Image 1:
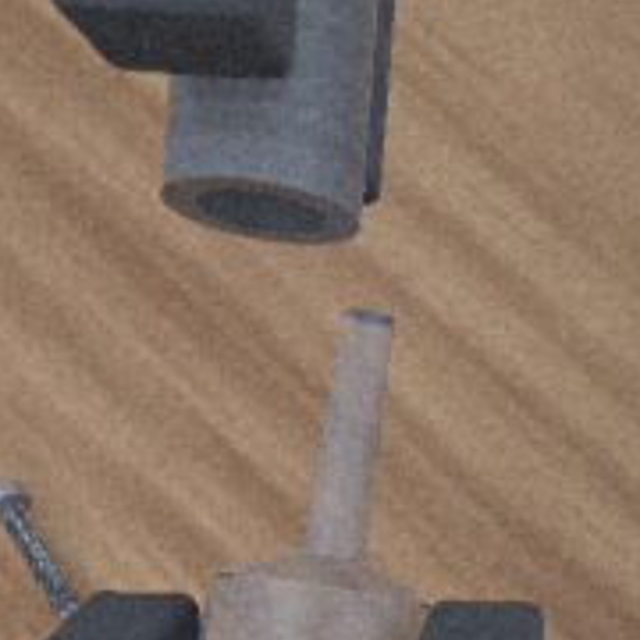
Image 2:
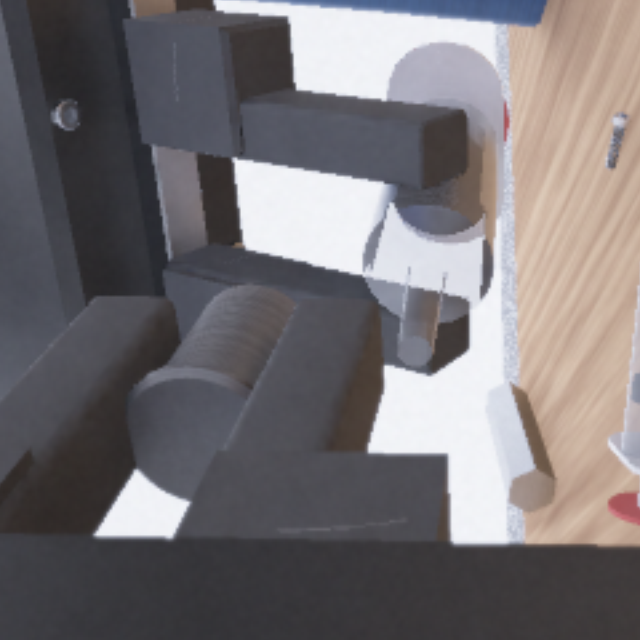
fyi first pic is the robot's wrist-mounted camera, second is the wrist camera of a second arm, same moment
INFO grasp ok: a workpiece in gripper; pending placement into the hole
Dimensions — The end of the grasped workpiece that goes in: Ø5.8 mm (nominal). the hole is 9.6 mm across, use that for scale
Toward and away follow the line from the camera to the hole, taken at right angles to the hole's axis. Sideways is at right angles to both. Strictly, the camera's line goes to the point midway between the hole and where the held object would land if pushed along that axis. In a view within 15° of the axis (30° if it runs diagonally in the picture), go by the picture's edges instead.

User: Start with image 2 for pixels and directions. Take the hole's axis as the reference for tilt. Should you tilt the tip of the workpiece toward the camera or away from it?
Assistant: toward

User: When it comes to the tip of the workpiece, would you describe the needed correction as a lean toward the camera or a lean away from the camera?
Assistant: Toward

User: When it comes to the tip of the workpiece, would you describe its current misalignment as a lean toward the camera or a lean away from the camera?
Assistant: Away

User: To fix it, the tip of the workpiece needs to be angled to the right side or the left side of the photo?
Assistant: It needs to be angled to the left side.

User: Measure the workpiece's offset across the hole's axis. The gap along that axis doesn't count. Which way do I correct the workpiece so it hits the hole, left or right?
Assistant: left

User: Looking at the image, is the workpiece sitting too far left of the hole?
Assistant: No

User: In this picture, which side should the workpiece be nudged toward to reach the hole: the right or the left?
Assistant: It should be nudged toward the left.
